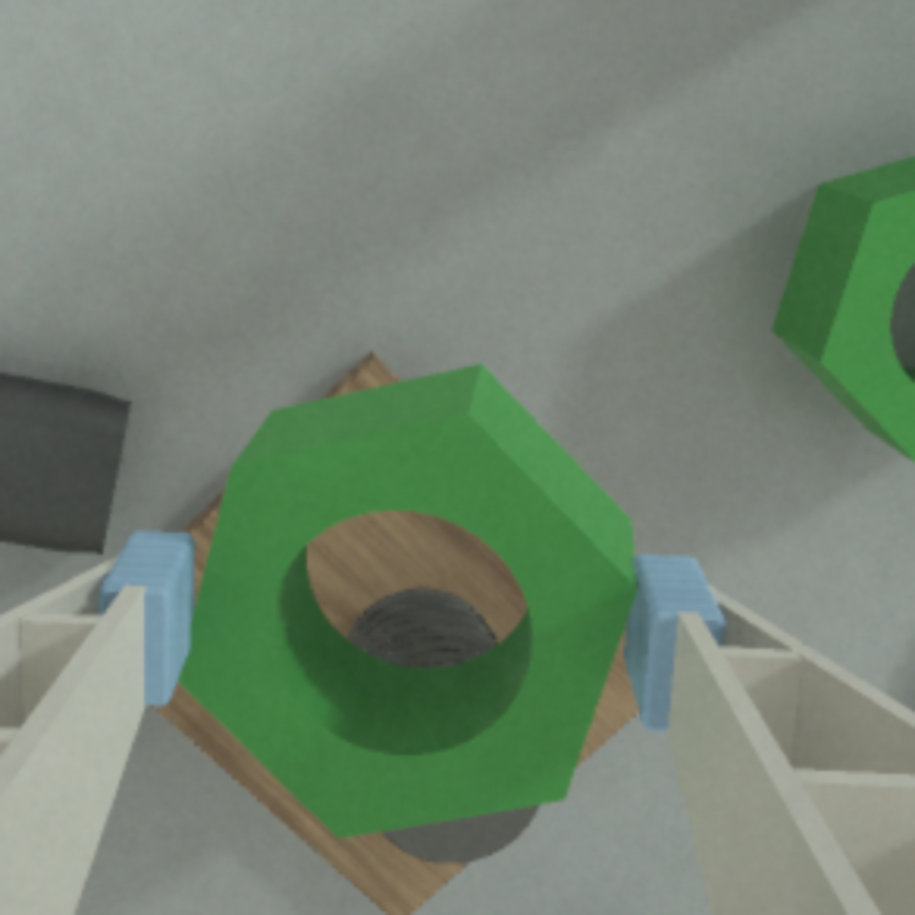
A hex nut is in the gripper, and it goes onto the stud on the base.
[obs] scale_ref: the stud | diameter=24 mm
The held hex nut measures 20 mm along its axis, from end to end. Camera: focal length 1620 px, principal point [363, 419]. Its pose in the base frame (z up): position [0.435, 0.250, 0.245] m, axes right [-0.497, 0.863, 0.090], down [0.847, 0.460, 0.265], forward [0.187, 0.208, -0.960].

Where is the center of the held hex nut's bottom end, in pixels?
[421, 560]
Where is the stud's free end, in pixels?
[456, 785]
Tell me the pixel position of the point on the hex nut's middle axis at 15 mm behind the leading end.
[406, 613]
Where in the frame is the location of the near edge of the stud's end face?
[432, 710]
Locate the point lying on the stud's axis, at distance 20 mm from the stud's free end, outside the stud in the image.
[482, 869]
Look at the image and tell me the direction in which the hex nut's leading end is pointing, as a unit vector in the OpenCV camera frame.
[0.13, -0.26, 0.96]
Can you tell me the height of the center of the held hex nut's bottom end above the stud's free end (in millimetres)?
24
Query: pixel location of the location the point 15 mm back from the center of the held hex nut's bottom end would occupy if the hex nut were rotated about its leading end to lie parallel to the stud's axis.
[440, 615]
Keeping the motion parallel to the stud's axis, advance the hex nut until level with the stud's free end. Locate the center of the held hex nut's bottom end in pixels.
[396, 490]
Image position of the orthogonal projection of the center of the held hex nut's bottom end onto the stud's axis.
[488, 889]
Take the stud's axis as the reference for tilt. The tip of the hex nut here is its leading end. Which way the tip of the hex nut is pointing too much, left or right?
It points too much to the right.
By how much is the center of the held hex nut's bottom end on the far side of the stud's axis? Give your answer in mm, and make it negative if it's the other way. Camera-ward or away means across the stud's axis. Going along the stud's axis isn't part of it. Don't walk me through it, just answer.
-40
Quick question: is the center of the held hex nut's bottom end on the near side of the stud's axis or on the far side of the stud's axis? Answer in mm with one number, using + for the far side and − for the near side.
-40
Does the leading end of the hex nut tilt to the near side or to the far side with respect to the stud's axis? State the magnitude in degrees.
4.2 deg to the far side
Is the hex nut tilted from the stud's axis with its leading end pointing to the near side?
no
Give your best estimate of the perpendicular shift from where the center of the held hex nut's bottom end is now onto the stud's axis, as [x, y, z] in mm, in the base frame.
[30.0, 26.4, 0.0]
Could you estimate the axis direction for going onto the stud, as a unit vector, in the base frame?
[0.00, 0.00, -1.00]
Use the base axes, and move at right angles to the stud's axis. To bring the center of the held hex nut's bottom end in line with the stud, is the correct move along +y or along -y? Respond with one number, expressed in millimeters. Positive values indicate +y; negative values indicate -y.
26
